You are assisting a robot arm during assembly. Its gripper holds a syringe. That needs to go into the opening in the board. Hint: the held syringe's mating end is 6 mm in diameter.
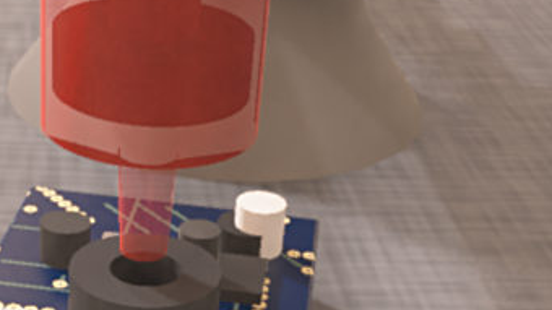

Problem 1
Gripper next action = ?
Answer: It's lined up and straight, so guide it straight in.

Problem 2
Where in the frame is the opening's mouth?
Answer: x=145, y=268

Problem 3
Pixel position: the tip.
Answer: x=143, y=250

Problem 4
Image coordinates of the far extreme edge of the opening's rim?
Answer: x=146, y=251

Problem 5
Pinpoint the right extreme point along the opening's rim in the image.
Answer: x=182, y=270

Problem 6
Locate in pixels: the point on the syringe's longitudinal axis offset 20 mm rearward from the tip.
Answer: x=152, y=64

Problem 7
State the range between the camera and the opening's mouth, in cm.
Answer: 13.5 cm

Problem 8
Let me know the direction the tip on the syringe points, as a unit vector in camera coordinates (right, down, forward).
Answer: [-0.08, 0.86, 0.50]

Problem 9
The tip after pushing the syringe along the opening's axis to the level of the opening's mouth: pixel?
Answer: x=142, y=268
